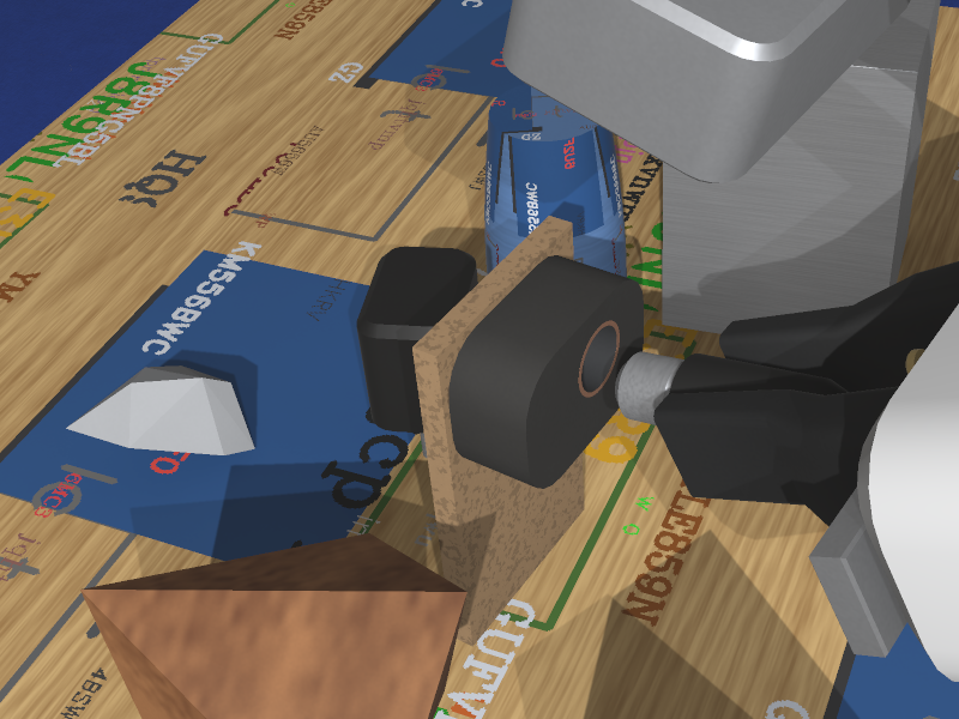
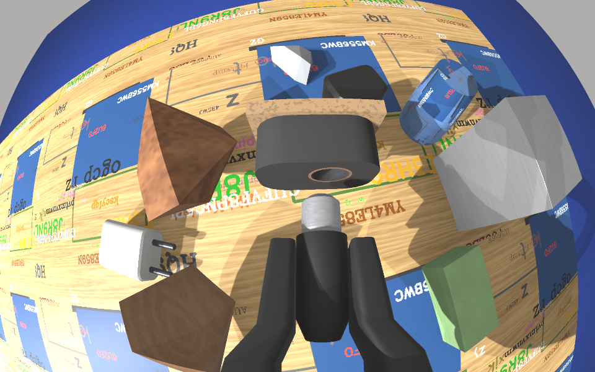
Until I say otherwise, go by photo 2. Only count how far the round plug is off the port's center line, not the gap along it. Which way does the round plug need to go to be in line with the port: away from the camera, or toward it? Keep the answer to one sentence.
It needs to go away from the camera.

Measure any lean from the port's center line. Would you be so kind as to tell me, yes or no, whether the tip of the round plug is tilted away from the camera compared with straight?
Yes

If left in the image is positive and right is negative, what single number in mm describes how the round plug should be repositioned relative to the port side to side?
-4.0 mm

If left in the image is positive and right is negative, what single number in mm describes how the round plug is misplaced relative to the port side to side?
+4.0 mm
